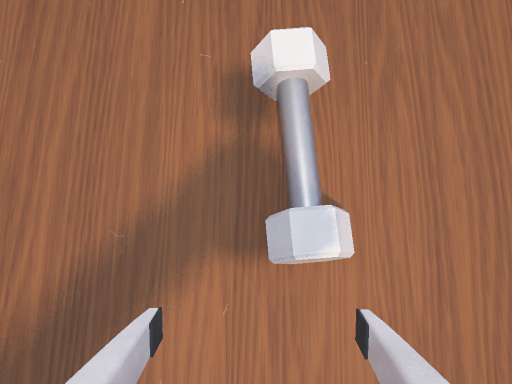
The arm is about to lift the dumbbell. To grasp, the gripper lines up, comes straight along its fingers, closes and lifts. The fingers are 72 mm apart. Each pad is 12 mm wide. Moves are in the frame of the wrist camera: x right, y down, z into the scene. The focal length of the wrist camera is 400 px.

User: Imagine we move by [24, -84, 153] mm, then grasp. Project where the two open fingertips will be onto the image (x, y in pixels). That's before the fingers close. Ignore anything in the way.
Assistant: [241, 145] and [336, 146]

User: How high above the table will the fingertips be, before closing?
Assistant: 21 mm

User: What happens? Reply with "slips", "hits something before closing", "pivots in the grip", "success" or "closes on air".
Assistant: success
